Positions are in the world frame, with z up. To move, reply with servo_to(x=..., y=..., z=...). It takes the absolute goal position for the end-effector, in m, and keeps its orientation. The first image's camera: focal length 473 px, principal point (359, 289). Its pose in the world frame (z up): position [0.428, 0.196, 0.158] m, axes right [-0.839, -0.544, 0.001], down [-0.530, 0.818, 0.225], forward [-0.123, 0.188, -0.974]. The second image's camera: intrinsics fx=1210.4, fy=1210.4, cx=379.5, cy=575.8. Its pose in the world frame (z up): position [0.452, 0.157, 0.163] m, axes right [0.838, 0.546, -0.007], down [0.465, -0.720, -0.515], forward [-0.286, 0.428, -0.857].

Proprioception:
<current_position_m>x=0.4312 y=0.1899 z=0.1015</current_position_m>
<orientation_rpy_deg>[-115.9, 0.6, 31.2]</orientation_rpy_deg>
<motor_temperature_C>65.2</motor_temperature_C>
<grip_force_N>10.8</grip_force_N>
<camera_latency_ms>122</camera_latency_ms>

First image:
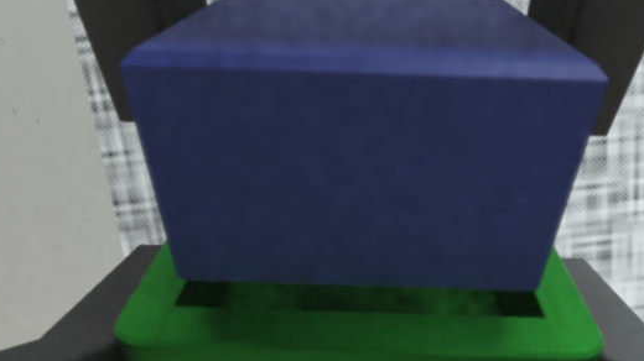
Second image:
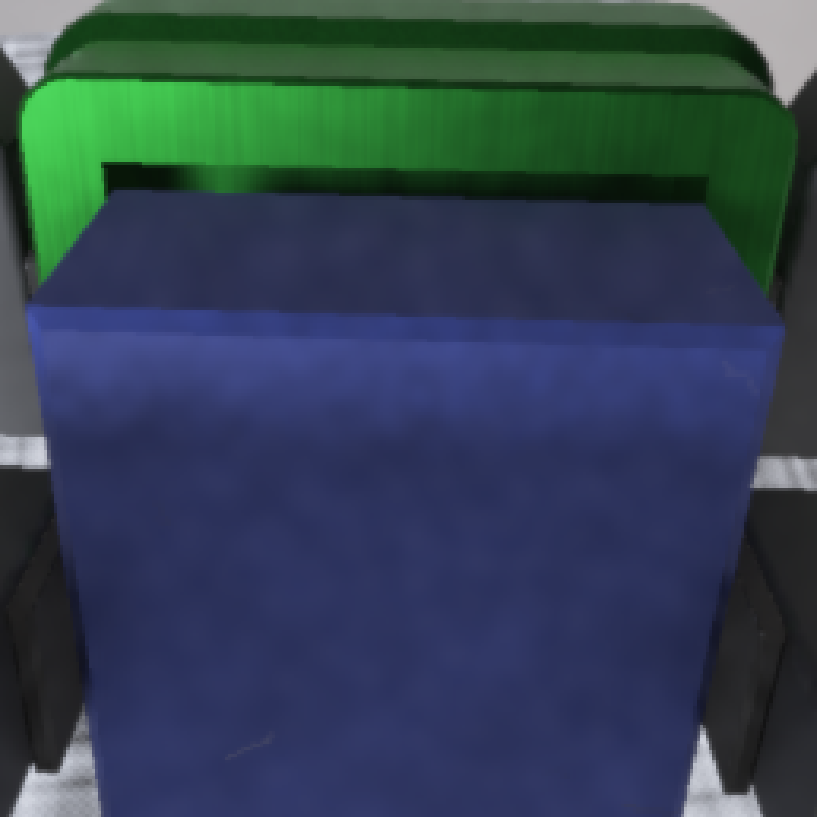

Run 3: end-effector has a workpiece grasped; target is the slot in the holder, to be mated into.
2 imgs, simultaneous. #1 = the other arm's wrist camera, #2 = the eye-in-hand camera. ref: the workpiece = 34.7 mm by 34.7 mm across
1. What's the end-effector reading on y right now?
0.1899
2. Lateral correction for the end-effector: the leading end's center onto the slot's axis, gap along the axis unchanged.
servo_to(x=0.4310, y=0.1897, z=0.1014)
